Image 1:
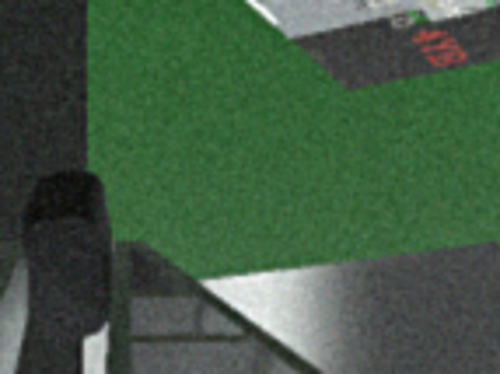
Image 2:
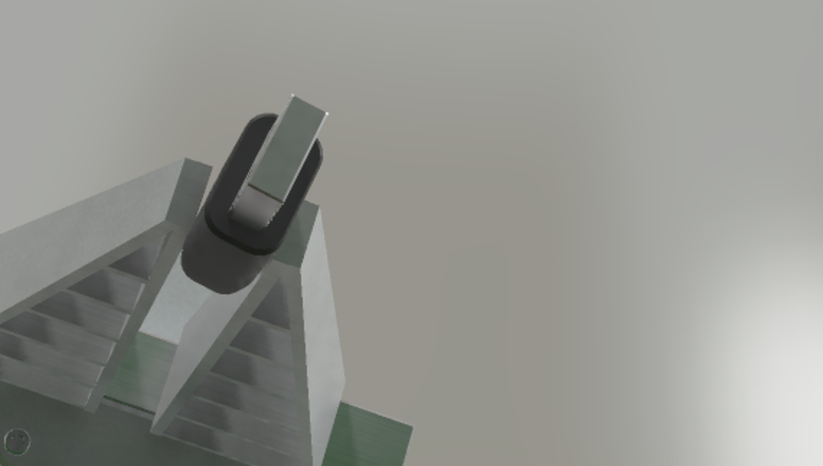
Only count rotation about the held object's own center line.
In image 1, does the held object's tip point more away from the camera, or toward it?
Away
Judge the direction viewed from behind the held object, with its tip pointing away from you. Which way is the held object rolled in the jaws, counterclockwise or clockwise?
Counterclockwise
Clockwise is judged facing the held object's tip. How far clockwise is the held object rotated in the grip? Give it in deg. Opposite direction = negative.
8
